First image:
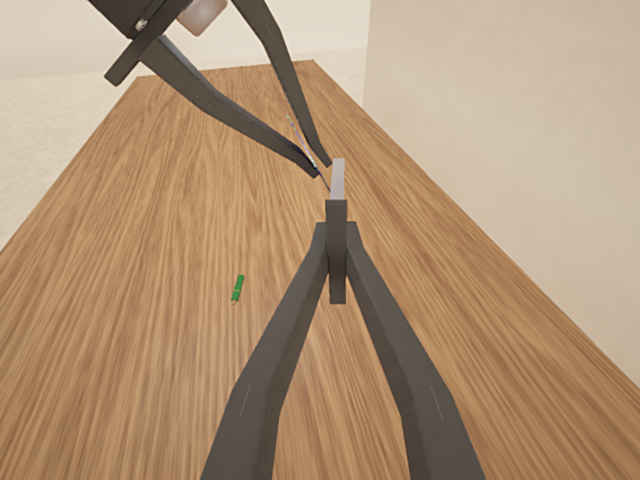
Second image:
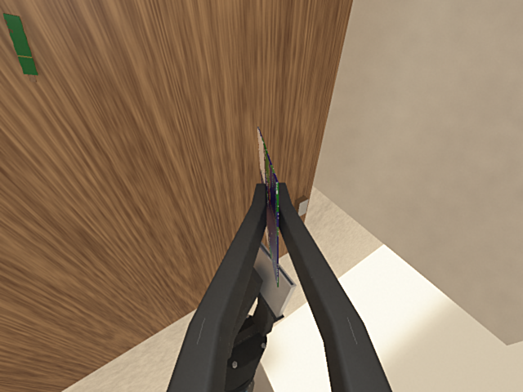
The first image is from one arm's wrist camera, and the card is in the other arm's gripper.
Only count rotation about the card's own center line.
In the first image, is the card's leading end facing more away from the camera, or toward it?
Toward
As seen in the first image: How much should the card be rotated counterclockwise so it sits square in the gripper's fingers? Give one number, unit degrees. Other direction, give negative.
+10
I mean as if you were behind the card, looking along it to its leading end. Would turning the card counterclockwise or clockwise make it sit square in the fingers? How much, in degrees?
10° clockwise
